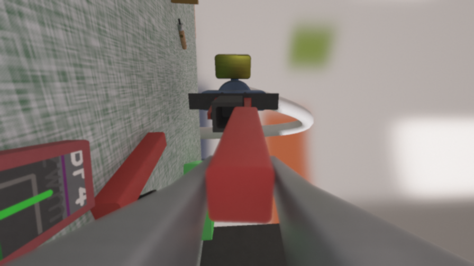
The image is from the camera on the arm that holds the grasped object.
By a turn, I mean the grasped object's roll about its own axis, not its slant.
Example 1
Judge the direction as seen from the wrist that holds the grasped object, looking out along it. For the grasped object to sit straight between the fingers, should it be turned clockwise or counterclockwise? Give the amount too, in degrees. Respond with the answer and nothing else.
0°
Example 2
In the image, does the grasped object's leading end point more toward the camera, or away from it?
away
